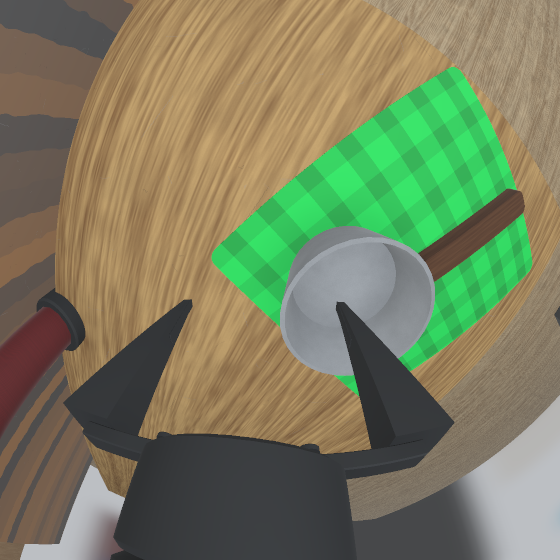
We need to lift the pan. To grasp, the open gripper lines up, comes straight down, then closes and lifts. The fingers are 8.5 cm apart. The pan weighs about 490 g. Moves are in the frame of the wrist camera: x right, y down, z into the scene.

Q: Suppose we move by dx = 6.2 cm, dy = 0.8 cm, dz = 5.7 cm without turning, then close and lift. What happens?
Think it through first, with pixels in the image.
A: Open fingertips: (292, 306) and (390, 306)
Their height above the table: 4.0 cm
Way in: a finger hits the pan at (285, 326).
Answer: A finger hits the pan on the way in.

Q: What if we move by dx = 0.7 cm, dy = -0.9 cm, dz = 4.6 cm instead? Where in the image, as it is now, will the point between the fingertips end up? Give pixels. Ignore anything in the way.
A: (276, 286)

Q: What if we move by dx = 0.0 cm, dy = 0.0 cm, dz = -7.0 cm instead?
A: (246, 327)
